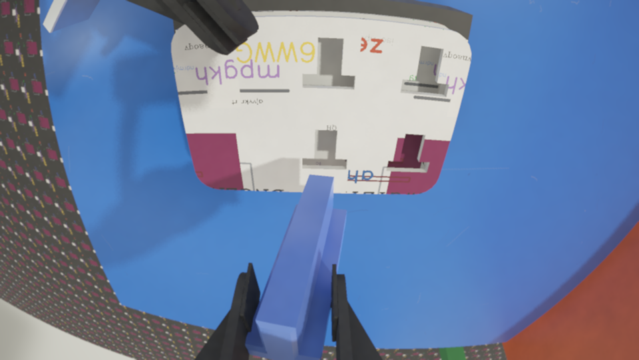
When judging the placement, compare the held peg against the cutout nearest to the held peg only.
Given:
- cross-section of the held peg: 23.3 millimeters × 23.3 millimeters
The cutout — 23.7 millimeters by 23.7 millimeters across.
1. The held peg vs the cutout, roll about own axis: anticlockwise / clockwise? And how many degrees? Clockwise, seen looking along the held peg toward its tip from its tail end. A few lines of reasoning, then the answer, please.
Across its tip, its midline runs from (299, 193) to (345, 198)
Matched to the cutout, that would run from (299, 193) to (345, 199)
So it's rolled about 2° anticlockwise
So: anticlockwise, 2 degrees

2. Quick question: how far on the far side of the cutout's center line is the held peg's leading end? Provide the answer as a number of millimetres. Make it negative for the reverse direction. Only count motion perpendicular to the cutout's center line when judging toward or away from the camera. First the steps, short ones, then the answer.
Tip at (321, 196), cutout at (325, 150)
Gap along the axis ≈ 29.0 mm
Pushed straight in, it lands at (321, 159)
Its miss has a component of 8.8 px further from the camera
Scale that way ≈ 1.62 px/mm
Offset = 8.8 / 1.62 = 5.4 mm
So: 5.4

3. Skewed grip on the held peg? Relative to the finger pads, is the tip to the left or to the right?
right

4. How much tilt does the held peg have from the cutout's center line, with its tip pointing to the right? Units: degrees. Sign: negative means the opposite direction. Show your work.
Tip at (321, 196)
50 mm back along its center line: (296, 285)
If it were straight, that would be at (322, 294)
The difference has a component of 25.6 px to the left
At about 3.04 px/mm, that's 25.6 / 3.04 = 8.4 mm
Its tail end leans asin(8.4 / 50) = 10° that way, so its tip points to the right
So: 10

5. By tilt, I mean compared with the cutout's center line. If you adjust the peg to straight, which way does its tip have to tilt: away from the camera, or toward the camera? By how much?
Toward the camera, 5 degrees

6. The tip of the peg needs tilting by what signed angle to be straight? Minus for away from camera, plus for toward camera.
+5°
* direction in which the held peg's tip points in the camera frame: [0.17, -0.54, 0.82]
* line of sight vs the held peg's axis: 37 degrees
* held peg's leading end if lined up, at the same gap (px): (326, 186)
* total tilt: 11 degrees
